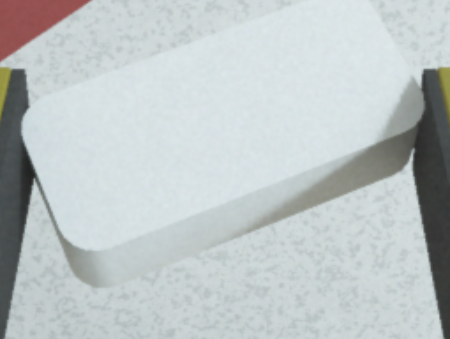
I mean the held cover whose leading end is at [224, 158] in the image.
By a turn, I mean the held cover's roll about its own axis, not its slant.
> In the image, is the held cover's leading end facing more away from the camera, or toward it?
Away

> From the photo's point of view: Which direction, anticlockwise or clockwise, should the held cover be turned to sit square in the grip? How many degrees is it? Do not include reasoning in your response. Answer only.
Clockwise, 23°
